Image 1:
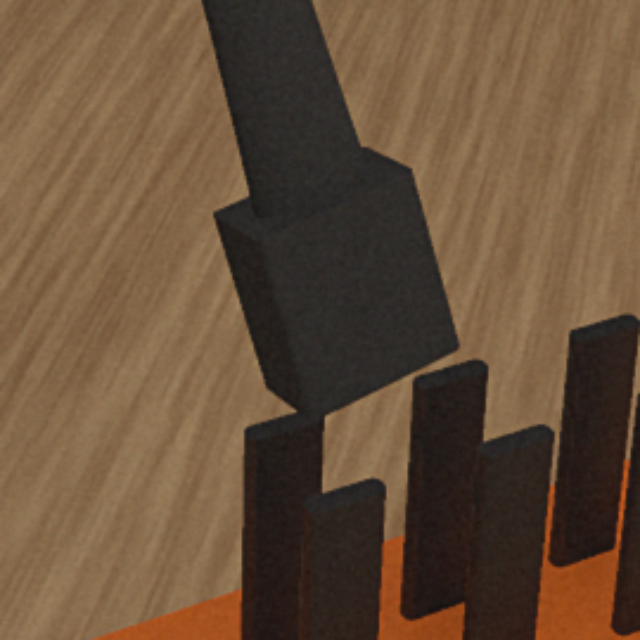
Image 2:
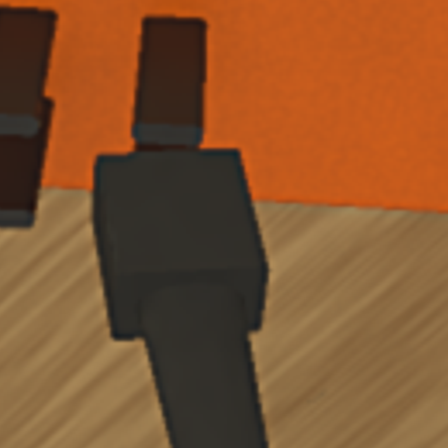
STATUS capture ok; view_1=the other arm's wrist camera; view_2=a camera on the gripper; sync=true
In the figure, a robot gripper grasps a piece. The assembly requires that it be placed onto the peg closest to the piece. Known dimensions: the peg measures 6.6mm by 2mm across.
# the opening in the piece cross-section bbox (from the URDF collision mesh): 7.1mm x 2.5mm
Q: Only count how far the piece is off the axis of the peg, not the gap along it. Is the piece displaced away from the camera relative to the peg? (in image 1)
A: No
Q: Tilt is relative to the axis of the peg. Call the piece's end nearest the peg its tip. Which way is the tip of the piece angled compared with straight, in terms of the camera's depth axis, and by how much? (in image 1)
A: Toward the camera, 8°
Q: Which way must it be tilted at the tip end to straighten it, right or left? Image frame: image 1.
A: left
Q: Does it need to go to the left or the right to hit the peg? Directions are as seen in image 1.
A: left
